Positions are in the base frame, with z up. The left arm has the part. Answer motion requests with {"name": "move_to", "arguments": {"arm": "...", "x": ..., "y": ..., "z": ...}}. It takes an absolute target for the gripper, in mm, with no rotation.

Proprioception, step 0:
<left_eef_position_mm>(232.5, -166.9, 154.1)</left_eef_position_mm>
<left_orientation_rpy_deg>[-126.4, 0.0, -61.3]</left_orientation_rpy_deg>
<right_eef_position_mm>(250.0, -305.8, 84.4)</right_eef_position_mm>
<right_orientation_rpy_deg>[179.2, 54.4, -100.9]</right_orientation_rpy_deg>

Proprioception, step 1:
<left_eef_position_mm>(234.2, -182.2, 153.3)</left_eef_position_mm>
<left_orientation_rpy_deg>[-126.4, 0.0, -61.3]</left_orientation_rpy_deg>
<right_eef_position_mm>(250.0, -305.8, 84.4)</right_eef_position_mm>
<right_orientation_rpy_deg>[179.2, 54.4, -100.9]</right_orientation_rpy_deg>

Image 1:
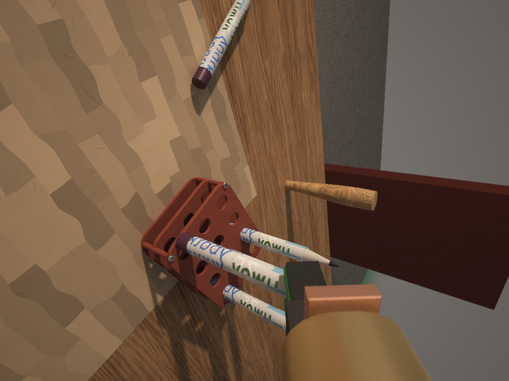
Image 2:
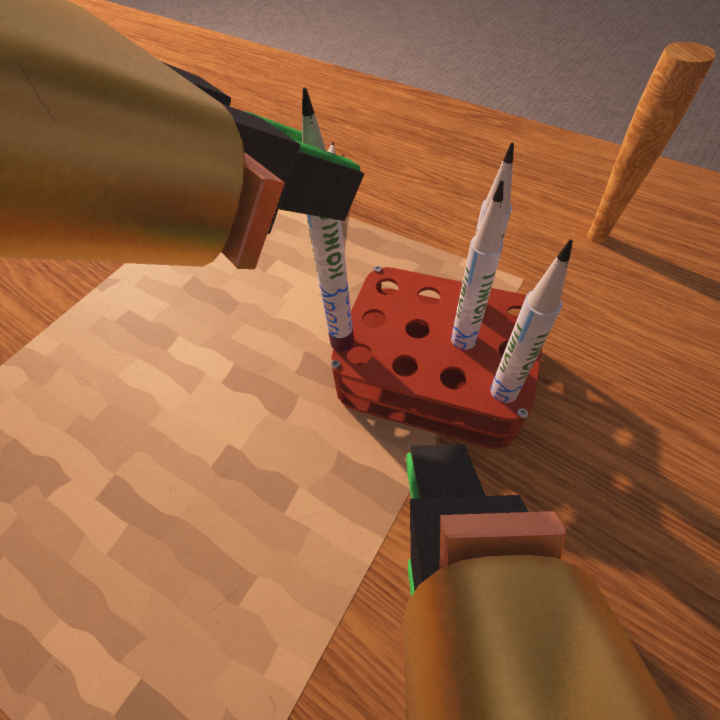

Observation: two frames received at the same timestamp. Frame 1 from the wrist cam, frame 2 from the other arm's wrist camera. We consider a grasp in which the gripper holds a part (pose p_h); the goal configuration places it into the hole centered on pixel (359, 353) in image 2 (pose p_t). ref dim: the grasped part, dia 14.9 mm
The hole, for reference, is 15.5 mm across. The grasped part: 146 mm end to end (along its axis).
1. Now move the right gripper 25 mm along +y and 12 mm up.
{"name": "move_to", "arguments": {"arm": "right", "x": 250.0, "y": -280.8, "z": 96.4}}
